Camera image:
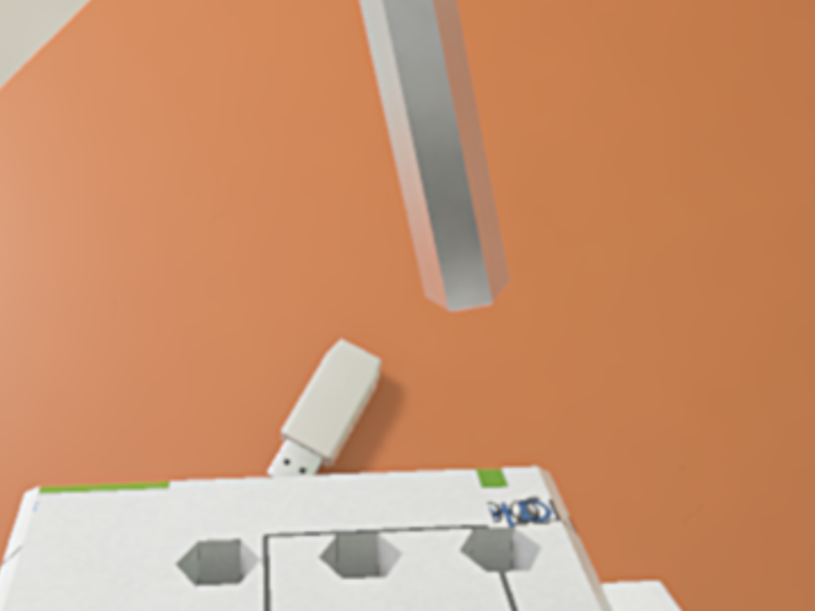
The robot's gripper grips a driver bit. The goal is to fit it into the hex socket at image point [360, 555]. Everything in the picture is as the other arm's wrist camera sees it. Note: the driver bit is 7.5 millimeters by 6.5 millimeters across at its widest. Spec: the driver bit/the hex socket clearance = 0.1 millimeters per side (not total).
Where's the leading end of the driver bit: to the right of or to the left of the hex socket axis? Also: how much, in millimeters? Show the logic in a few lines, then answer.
Leading end at (468, 293), hex socket at (360, 555)
Gap along the axis ≈ 24.6 mm
Pushed straight in, it lands at (457, 532)
Its miss has a component of 96.4 px to the right
Scale that way ≈ 10.74 px/mm
Offset = 96.4 / 10.74 = 9.0 mm
=> 9.0 mm right

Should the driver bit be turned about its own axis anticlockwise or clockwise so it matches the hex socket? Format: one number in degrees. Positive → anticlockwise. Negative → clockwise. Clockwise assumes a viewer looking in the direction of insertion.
7

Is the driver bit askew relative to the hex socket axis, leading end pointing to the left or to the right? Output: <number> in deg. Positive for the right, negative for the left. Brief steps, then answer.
Leading end at (468, 293)
20 mm back along its center line: (424, 79)
If it were straight, that would be at (478, 69)
The difference has a component of 54.0 px to the left
At about 12.23 px/mm, that's 54.0 / 12.23 = 4.4 mm
Its rear end leans asin(4.4 / 20) = 13° that way, so its leading end points to the right
=> 13

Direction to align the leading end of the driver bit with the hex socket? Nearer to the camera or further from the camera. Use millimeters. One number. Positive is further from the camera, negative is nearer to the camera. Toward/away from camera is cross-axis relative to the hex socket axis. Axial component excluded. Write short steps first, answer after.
Leading end at (468, 293), hex socket at (360, 555)
Gap along the axis ≈ 24.6 mm
Pushed straight in, it lands at (457, 532)
Its miss has a component of 27.3 px further from the camera
Scale that way ≈ 6.44 px/mm
Offset = 27.3 / 6.44 = 4.2 mm
=> -4.2

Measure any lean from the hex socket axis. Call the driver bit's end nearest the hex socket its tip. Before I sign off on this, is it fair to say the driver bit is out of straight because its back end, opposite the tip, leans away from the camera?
No

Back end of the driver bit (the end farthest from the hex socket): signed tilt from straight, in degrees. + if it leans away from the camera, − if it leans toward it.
-5°
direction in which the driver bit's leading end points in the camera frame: [0.22, 0.90, 0.37]
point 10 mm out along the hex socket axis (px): (362, 459)
